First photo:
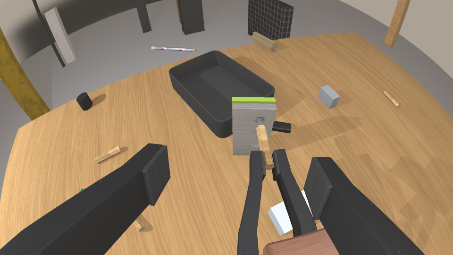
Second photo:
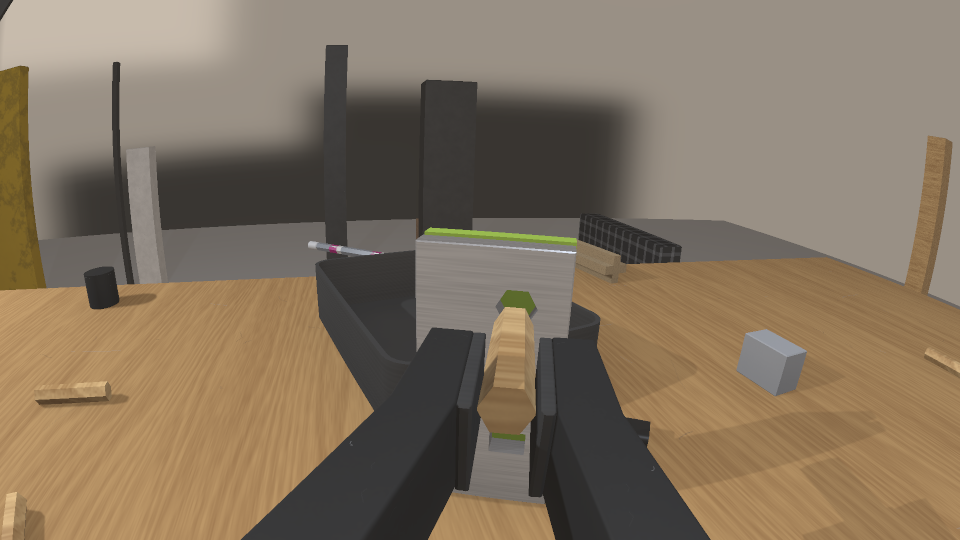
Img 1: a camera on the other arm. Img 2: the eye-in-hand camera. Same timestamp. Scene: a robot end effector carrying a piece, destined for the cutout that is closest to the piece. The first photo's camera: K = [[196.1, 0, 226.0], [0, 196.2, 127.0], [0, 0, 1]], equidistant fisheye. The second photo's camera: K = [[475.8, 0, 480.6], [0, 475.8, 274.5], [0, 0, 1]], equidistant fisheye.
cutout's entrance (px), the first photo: (260, 120)
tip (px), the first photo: (261, 128)
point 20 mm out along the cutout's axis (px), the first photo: (261, 135)
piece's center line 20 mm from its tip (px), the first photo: (264, 143)
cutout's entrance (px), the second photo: (516, 308)
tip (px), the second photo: (513, 324)
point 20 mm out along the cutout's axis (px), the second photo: (508, 336)
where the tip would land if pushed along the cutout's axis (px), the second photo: (517, 311)
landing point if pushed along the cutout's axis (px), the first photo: (260, 120)

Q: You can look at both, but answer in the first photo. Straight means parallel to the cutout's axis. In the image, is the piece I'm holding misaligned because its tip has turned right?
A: No

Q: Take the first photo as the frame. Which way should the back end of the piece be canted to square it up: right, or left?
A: It should be canted left.

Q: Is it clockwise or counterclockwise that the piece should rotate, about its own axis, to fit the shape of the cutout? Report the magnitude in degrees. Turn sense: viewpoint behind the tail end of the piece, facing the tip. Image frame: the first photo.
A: counterclockwise, 1.0°

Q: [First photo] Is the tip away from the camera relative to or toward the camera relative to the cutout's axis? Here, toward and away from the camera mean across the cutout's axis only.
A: away

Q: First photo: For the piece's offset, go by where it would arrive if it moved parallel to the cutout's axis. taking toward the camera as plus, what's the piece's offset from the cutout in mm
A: -1 mm

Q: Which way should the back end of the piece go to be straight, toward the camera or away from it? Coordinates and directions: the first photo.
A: Away from the camera, by 3.4°.

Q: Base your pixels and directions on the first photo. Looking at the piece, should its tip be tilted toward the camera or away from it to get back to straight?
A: toward

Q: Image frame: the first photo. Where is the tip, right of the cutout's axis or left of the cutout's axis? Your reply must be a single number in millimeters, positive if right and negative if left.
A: 0
